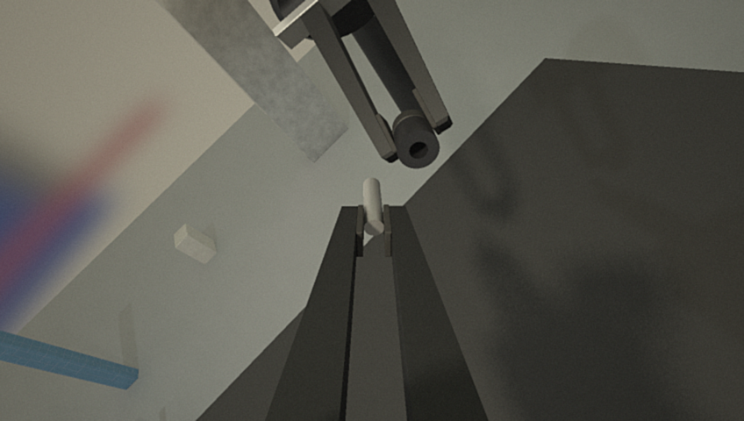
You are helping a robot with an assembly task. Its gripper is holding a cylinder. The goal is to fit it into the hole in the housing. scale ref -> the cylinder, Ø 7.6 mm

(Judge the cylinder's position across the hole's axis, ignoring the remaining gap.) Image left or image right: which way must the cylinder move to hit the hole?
Image right
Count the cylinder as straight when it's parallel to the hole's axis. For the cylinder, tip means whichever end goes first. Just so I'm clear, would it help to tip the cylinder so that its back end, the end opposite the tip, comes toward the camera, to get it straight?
No
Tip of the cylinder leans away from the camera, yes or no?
Yes
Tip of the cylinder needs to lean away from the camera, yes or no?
No
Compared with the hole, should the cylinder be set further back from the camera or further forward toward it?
Further forward
